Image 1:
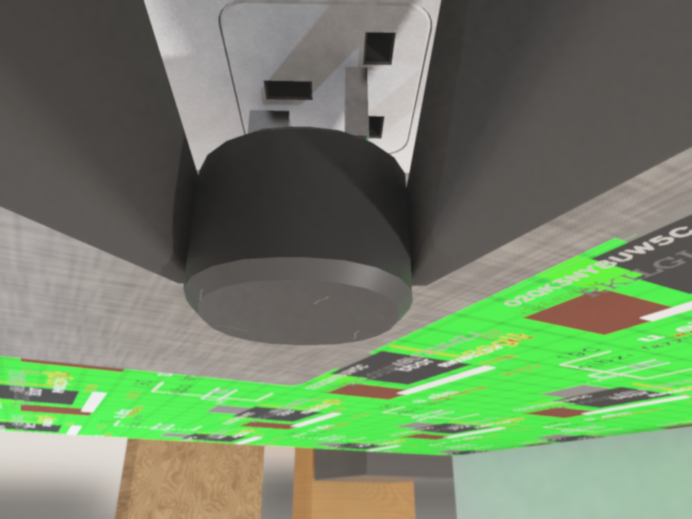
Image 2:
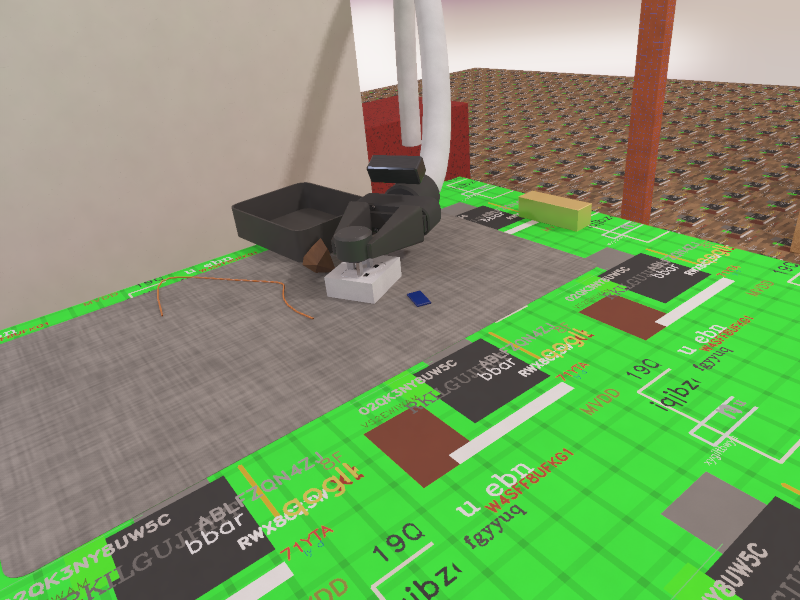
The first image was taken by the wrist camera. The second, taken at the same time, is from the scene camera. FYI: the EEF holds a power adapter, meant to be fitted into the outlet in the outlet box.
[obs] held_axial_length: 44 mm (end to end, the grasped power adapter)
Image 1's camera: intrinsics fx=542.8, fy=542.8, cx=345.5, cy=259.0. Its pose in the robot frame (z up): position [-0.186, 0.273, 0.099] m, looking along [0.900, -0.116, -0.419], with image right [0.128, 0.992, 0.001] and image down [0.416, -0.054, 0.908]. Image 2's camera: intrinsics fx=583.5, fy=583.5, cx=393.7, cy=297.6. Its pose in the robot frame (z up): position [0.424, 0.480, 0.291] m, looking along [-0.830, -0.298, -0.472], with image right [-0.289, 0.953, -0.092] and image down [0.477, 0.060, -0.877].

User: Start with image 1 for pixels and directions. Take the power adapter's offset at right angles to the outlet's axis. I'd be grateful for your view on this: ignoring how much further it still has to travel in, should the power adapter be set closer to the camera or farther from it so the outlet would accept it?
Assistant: closer
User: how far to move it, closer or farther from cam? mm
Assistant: closer, 5.6 mm
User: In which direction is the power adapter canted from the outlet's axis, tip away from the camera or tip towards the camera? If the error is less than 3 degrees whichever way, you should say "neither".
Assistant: neither
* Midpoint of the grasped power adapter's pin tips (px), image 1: [307, 115]
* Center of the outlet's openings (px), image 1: [326, 91]
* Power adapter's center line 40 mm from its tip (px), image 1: [300, 297]
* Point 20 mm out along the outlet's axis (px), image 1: [325, 176]
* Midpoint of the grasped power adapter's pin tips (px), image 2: [357, 269]
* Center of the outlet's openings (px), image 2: [363, 269]
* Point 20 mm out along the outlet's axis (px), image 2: [361, 252]
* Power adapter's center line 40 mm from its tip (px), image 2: [352, 235]
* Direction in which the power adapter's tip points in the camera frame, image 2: [0.09, 0.88, 0.47]
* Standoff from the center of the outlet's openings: 1.6 mm
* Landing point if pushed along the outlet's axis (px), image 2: [357, 271]
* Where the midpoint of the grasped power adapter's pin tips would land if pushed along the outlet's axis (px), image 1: [307, 109]
